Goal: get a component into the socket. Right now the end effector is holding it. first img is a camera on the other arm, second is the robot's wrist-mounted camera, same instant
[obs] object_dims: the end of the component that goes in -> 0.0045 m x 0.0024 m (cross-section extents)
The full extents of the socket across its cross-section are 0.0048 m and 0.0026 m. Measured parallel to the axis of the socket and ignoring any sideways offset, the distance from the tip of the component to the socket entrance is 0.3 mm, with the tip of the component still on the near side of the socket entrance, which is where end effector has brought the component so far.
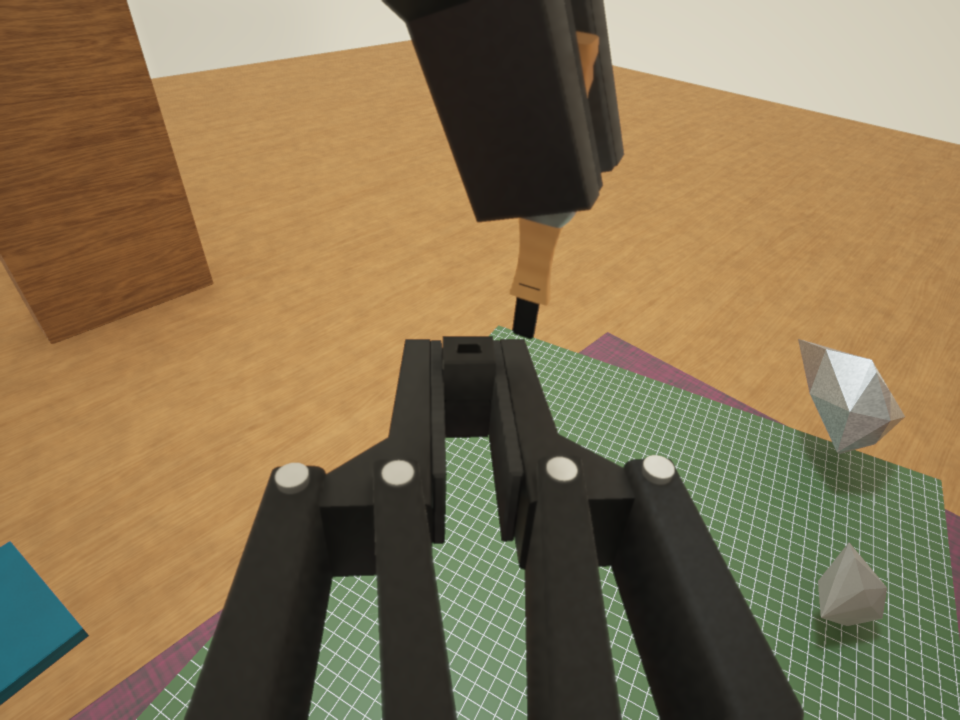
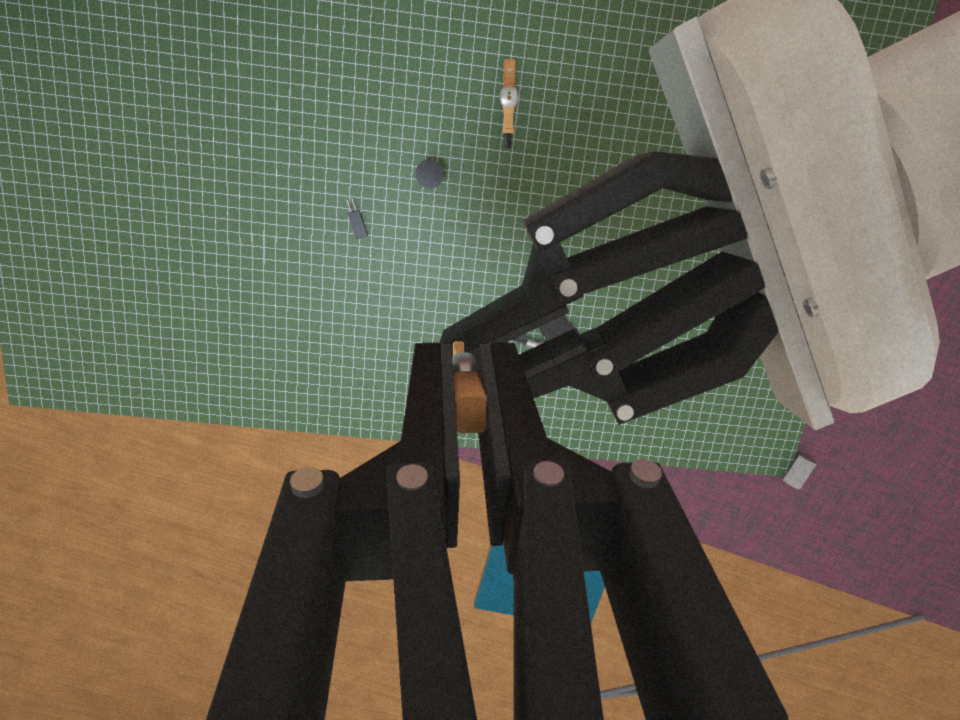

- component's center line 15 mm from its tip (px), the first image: x=533, y=270
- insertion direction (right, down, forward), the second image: [-0.09, -0.25, 0.96]

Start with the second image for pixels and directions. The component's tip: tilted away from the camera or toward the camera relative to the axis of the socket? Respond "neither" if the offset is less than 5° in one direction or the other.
neither
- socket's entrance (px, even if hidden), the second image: x=486, y=375

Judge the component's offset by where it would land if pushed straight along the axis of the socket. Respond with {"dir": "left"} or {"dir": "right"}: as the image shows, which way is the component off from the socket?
{"dir": "left"}

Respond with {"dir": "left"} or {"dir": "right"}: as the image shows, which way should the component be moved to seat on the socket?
{"dir": "right"}
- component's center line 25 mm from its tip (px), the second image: x=462, y=373
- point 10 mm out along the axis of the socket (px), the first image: x=471, y=306
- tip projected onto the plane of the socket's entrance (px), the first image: x=523, y=335

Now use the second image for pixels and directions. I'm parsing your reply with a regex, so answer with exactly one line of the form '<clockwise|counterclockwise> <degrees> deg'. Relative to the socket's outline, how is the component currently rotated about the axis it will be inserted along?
clockwise 28 deg

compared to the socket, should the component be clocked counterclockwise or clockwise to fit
counterclockwise
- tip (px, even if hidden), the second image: x=456, y=347
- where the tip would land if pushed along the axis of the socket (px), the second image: x=456, y=347
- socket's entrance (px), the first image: x=468, y=348
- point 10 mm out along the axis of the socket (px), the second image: x=490, y=386
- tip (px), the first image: x=523, y=334

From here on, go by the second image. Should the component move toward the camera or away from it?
away

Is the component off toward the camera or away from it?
toward

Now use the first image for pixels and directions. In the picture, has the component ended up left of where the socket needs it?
No

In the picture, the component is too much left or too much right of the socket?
Too much right
